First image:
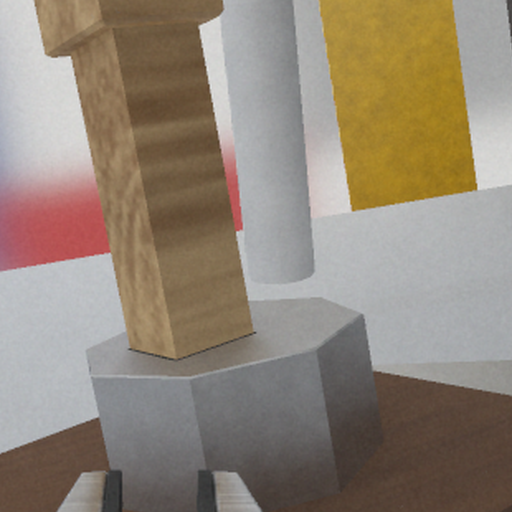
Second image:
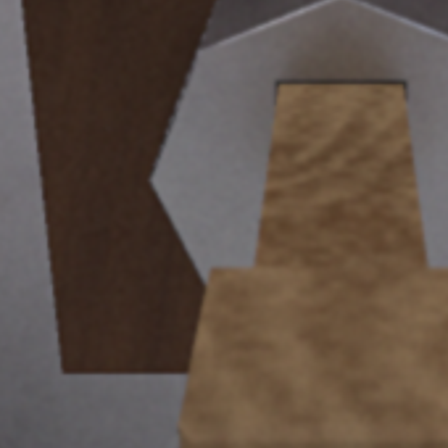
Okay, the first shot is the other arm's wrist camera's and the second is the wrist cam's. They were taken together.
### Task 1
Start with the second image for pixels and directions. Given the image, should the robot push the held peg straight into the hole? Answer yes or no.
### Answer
Yes. It's lined up and straight, so push it straight in.
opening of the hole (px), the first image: [190, 341]
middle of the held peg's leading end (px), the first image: [190, 340]
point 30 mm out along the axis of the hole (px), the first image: [164, 204]
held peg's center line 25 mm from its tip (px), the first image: [168, 227]
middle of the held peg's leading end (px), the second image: [341, 140]
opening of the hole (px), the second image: [341, 140]
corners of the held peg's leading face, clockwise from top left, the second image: [279, 83], [403, 83], [400, 195], [281, 195]
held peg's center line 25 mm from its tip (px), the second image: [341, 210]
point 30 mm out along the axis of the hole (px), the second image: [341, 226]
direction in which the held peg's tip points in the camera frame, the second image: [0.00, -0.39, 0.92]
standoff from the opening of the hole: 0.2 mm
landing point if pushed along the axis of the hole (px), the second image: [341, 140]
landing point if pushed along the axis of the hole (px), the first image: [190, 341]
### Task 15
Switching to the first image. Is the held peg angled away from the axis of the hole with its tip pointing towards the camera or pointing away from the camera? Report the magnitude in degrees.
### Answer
0.0 deg
